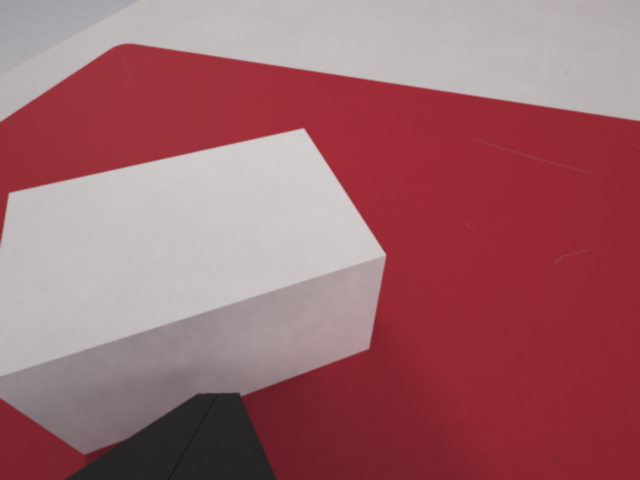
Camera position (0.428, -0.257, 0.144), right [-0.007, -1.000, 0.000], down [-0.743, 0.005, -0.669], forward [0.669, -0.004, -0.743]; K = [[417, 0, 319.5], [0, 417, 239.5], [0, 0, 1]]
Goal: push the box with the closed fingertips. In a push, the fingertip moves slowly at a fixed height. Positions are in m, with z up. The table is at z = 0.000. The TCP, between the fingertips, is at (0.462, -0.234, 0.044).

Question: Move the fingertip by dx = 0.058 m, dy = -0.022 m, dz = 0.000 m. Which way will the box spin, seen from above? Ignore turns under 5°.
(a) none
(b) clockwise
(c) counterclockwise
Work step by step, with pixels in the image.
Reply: The push goes from (221, 419) to (316, 236).
In the image, it goes mostly up.
The center of mass is at (203, 277). Projected to the push's height, it's at (192, 245).
The push's line passes right of the center of mass.
Pushing up, right of the center of mass, turns it counterclockwise.
Answer: c

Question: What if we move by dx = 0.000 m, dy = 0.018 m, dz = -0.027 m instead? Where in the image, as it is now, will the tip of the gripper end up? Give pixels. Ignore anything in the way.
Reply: (175, 453)

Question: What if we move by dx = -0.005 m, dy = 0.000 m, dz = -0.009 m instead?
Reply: (225, 453)

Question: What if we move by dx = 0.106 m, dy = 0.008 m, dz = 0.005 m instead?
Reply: (240, 136)

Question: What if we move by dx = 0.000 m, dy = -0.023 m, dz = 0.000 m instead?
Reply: (319, 418)

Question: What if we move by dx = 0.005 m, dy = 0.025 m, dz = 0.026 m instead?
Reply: (73, 346)

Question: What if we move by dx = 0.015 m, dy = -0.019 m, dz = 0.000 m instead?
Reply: (304, 359)

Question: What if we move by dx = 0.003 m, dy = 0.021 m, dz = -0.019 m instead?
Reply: (159, 434)
